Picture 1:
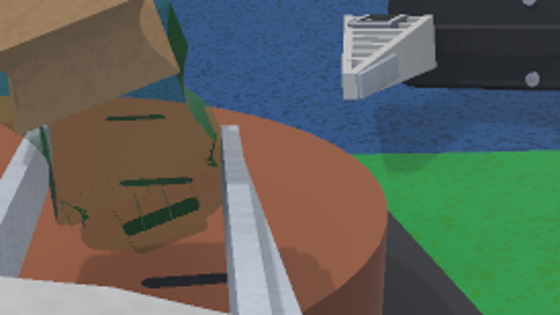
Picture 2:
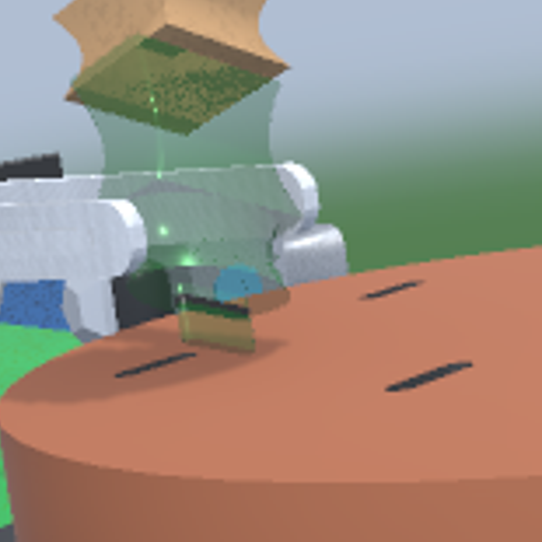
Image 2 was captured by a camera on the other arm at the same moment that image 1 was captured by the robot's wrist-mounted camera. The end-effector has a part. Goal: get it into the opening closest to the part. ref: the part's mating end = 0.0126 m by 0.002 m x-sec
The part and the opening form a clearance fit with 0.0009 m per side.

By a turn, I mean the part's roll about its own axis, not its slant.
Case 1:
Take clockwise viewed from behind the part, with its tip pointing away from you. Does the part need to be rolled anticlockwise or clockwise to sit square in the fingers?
clockwise
